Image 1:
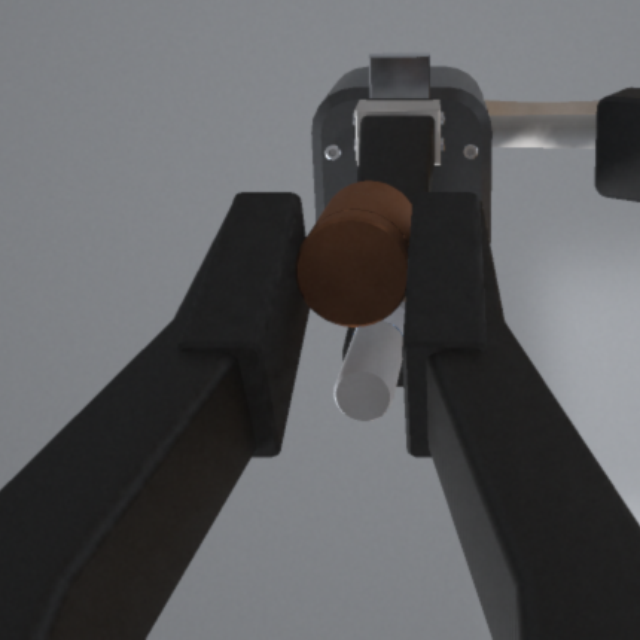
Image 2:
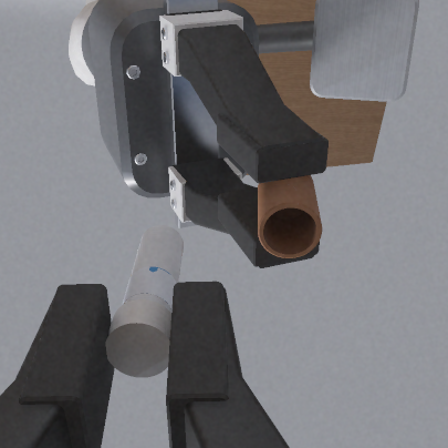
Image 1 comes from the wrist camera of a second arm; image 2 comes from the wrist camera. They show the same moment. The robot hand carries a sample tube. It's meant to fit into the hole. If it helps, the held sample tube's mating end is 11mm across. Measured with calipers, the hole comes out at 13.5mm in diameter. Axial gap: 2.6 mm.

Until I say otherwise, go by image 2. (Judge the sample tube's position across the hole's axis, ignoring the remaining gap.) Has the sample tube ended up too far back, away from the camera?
Yes
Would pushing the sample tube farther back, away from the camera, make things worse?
Yes
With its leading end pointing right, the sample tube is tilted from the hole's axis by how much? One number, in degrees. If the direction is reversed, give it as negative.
-1.6
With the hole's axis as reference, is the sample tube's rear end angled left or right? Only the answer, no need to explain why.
right
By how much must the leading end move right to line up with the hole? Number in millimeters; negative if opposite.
32
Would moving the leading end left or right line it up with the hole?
right
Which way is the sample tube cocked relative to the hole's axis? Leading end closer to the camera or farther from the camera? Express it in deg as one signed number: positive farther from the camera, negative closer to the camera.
2.5
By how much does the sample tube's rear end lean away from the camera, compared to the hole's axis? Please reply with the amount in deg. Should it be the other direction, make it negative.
-2.5
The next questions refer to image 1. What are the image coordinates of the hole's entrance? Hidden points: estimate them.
(370, 227)
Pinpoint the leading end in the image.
(362, 396)
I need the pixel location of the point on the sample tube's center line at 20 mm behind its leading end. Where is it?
(377, 349)
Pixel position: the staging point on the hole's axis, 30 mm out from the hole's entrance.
(384, 190)
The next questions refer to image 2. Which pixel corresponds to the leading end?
(162, 242)
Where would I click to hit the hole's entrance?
(289, 231)
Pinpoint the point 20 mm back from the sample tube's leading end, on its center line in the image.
(153, 283)
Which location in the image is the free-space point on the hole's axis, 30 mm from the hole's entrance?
(296, 300)
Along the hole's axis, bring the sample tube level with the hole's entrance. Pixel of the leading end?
(163, 237)
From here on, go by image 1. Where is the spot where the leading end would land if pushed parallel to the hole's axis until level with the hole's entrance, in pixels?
(361, 403)
